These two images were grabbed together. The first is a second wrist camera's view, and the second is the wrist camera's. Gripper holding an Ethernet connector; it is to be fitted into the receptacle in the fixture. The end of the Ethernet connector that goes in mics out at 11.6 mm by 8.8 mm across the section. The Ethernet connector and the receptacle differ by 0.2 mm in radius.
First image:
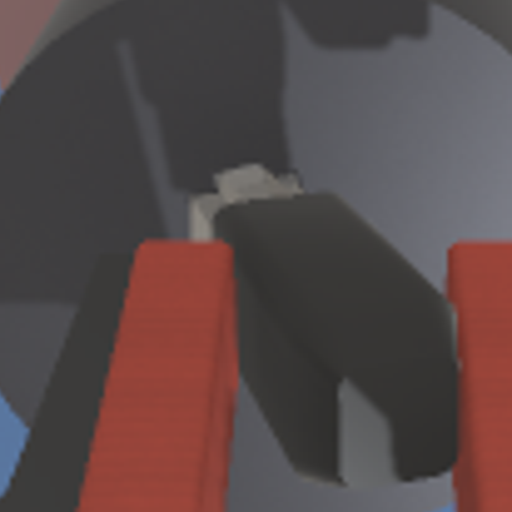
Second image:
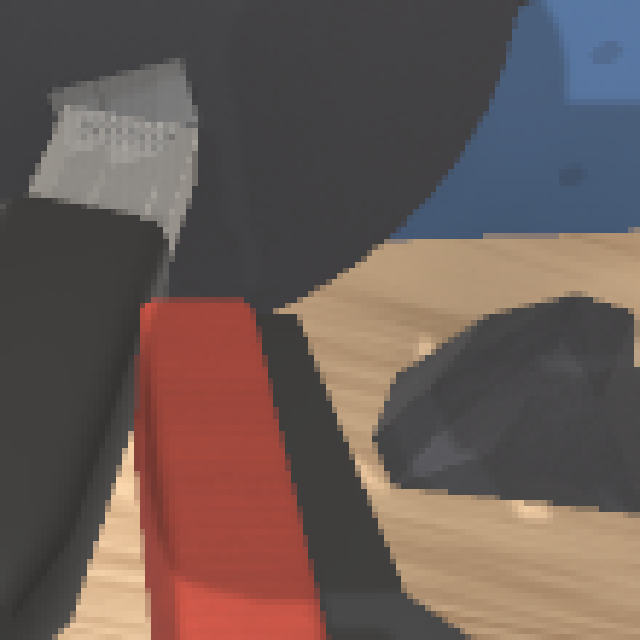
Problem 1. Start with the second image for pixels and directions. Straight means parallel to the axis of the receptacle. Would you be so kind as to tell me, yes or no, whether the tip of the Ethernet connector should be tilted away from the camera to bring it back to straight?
Yes
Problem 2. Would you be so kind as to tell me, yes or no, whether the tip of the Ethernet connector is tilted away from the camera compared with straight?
No
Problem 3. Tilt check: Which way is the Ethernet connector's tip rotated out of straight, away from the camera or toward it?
The tip is rotated 7° toward the camera.
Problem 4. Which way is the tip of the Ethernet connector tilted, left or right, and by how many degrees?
Right, 20 degrees
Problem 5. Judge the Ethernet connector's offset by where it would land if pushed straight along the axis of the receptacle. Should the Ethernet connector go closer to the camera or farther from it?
Closer
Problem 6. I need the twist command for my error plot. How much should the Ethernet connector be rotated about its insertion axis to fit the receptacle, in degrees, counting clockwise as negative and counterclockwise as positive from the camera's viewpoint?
16°
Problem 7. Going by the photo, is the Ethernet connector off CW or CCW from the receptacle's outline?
It's off 16° CW.
